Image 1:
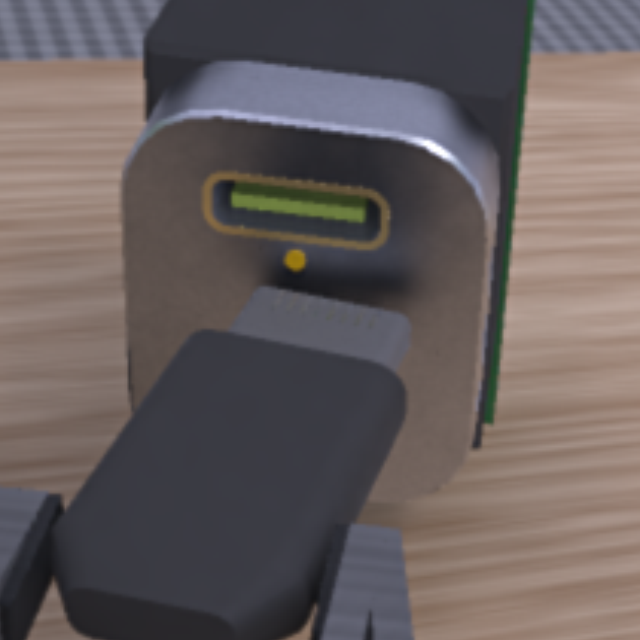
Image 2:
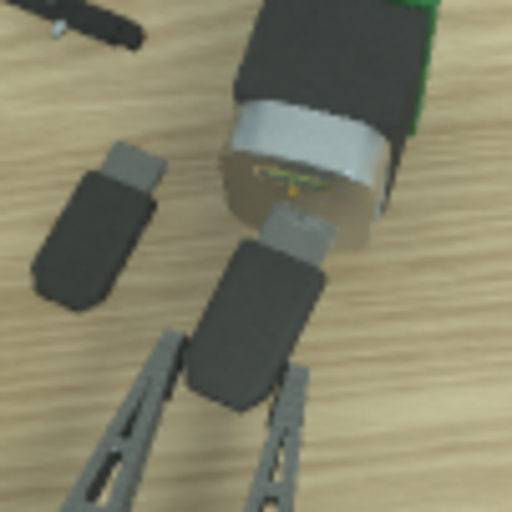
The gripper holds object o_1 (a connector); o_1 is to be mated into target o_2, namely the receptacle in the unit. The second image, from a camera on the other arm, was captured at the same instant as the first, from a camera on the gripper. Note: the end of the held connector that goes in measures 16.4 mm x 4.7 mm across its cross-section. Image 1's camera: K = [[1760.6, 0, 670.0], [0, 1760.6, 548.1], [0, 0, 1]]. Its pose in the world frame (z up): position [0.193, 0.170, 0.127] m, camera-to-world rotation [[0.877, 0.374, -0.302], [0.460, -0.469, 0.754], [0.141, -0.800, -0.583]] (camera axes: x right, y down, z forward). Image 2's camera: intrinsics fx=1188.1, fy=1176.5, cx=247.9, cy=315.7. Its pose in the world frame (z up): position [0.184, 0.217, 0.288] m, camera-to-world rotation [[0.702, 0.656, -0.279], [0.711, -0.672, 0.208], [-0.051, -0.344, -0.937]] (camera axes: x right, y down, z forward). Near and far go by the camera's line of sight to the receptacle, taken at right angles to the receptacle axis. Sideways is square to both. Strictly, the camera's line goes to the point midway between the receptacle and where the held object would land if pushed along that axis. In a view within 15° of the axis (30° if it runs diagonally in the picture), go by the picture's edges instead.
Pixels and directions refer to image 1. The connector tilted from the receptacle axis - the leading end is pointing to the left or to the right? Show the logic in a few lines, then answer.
Leading end at [332, 318]
30 mm back along its center line: [231, 489]
If it were straight, that would be at [284, 483]
The difference has a component of 48.5 px to the left
At about 11.64 px/mm, that's 48.5 / 11.64 = 4.2 mm
Its tail end leans asin(4.2 / 30) = 8° that way, so its leading end points to the right
So: Right

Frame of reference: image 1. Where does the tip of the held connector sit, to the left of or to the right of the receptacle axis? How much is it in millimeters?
6.6 mm right

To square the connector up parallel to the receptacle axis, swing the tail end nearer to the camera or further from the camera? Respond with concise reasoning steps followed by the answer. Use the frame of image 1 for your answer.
If it were straight, the connector would be seen about 30° from end-on
It's seen about 36° from end-on
Its tail end leans 36 - 30 = 6° further from the camera, so its leading end points nearer to the camera
So: Nearer

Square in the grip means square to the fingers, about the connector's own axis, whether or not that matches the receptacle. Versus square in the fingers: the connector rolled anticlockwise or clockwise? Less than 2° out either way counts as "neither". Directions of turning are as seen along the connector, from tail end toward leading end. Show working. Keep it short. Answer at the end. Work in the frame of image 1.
Across its leading end, its midline runs from [254, 302] to [411, 334]
Square in the fingers, that would run from [254, 302] to [411, 334]
So it's rolled about 0°
So: neither

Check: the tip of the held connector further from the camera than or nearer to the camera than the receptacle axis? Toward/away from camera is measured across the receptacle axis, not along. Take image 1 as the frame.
Further

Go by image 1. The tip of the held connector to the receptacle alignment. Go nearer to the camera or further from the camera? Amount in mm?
8.3 mm nearer

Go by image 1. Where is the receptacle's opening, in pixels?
[296, 211]

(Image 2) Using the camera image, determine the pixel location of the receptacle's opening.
[292, 179]

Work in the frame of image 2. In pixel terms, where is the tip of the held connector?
[306, 215]

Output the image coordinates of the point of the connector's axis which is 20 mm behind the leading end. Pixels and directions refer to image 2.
[269, 288]

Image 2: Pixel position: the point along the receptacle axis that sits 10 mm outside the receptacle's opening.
[279, 217]

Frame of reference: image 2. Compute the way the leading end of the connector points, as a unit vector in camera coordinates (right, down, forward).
[0.43, -0.87, 0.24]

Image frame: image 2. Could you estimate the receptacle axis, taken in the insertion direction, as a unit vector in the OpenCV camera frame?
[0.29, -0.90, 0.32]

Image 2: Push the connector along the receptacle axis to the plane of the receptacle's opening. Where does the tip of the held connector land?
[310, 202]

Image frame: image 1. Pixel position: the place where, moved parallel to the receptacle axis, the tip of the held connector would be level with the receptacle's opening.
[337, 301]

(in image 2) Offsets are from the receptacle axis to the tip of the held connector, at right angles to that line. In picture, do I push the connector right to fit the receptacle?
No

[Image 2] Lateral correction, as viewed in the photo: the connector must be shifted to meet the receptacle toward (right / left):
Left
